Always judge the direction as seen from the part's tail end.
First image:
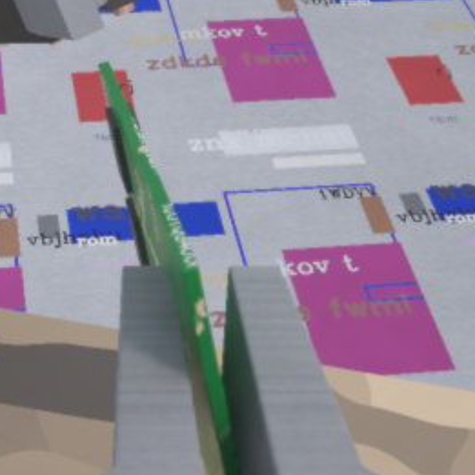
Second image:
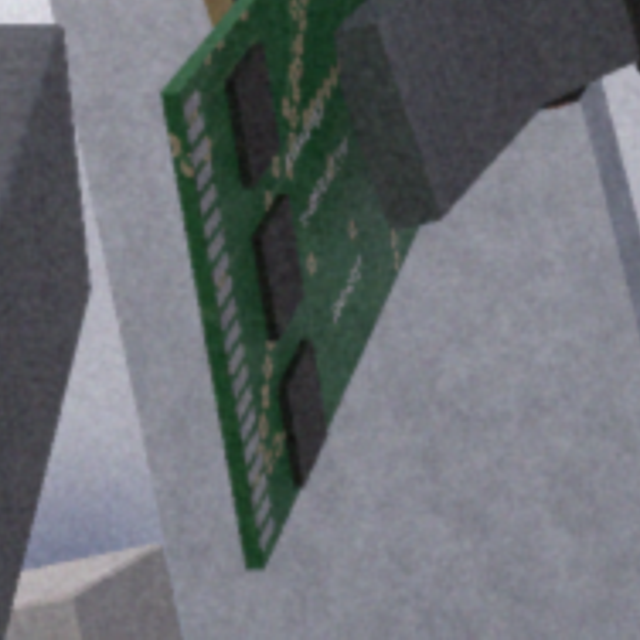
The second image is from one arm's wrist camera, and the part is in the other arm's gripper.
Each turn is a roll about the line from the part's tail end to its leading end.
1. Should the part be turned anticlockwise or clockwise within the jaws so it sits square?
clockwise
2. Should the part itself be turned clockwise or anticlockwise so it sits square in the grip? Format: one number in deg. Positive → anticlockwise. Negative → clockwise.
-12
